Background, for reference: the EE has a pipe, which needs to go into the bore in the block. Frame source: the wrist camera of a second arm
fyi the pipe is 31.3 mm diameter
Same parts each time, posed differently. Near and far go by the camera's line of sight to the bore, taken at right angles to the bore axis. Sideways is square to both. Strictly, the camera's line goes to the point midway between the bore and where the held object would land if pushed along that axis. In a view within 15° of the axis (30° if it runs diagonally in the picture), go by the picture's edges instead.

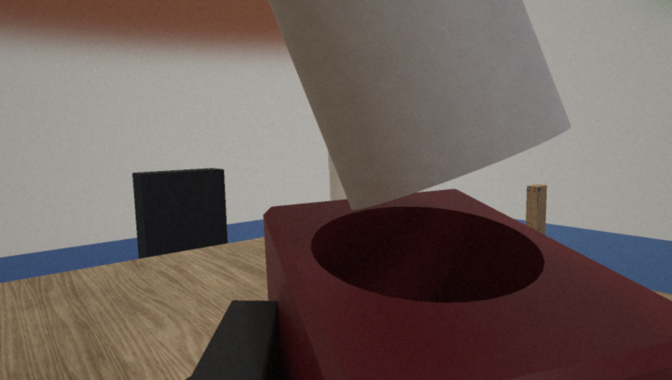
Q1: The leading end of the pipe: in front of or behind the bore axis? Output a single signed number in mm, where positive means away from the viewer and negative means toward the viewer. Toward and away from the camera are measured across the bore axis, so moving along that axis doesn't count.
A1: -1.2

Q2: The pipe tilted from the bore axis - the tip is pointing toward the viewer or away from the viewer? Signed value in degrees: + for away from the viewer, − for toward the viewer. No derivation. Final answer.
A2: -10

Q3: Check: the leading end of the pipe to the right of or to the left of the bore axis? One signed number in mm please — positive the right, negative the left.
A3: 3.8

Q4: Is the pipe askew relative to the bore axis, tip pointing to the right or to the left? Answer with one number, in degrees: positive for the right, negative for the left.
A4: 24
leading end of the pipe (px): (453, 168)
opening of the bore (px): (422, 242)

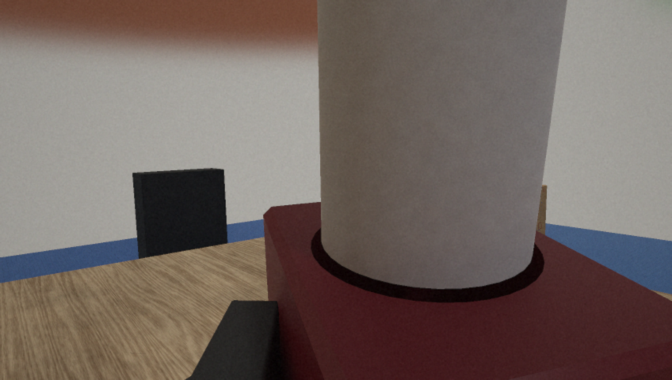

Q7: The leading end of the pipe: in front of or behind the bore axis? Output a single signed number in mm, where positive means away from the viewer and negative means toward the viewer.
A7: 0.0

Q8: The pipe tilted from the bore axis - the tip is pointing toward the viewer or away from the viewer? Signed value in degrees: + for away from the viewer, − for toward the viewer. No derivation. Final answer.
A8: 0

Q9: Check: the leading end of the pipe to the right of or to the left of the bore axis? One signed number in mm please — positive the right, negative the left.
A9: 0.0

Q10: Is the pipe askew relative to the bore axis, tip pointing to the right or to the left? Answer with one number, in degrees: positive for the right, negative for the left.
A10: 0
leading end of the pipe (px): (422, 237)
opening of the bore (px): (422, 242)

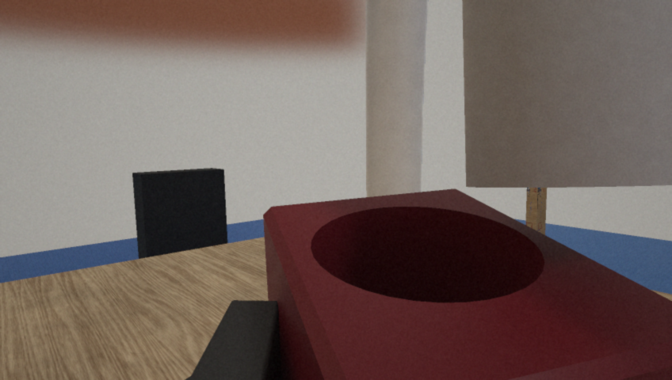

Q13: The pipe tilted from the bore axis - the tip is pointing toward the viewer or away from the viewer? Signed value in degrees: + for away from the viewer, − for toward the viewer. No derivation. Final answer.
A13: -14

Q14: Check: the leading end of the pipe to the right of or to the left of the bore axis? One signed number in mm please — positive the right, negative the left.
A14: 21.0

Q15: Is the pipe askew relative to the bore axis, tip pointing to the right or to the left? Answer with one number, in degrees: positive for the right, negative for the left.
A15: 7
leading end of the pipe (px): (579, 184)
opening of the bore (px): (422, 242)

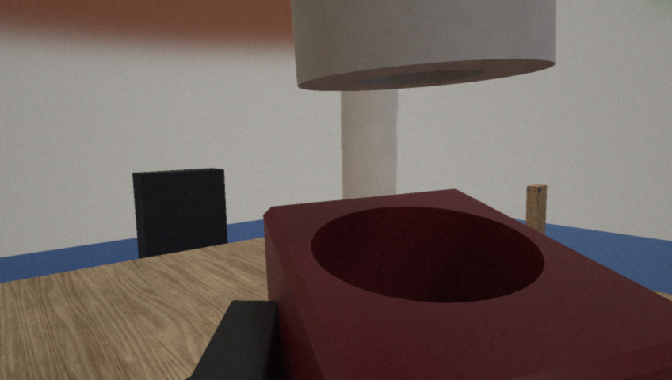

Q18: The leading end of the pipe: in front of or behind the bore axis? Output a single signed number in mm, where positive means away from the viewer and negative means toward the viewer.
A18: -5.1

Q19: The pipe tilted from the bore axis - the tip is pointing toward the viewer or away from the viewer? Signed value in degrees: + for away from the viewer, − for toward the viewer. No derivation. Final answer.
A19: -8

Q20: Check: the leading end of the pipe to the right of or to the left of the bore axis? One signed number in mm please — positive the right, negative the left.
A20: -1.6

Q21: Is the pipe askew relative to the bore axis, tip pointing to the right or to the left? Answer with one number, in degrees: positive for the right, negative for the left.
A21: 5
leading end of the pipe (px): (419, 78)
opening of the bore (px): (422, 242)

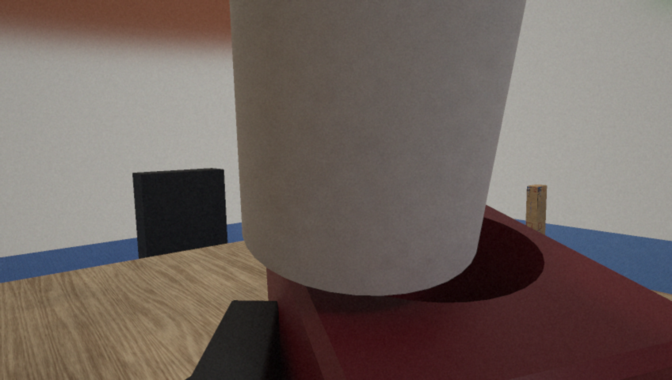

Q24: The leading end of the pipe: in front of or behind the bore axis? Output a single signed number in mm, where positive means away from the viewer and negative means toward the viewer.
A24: -8.0

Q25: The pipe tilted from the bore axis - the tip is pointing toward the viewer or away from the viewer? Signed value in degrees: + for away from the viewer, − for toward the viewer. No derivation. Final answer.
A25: 7

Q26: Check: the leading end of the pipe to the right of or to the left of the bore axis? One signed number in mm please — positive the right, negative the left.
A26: -9.2

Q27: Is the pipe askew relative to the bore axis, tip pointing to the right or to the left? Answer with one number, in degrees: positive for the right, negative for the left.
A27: -4
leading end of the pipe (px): (358, 223)
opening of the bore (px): (422, 242)

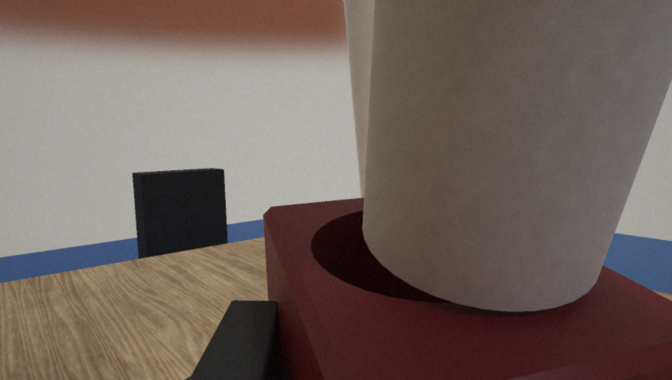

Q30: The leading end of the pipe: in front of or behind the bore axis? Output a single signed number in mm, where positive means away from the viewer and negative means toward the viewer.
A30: -3.9

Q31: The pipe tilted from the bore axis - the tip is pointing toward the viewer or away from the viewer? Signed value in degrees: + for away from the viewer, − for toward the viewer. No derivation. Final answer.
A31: 10

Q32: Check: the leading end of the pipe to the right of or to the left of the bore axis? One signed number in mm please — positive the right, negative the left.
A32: 7.3

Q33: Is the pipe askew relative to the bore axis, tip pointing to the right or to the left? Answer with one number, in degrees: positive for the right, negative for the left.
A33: -4
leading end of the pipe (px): (474, 232)
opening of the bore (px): (422, 242)

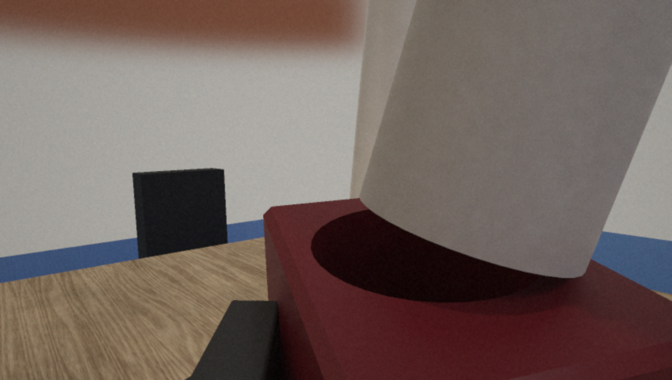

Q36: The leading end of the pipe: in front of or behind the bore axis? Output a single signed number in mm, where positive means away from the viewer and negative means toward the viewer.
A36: -3.3

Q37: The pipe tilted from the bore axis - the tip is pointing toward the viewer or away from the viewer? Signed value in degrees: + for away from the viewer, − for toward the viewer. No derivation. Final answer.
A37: -9

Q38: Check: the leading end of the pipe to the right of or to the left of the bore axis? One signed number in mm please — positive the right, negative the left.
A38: 6.0

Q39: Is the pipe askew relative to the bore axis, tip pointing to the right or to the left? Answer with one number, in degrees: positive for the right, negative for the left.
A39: -14
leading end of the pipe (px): (465, 226)
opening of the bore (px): (422, 242)
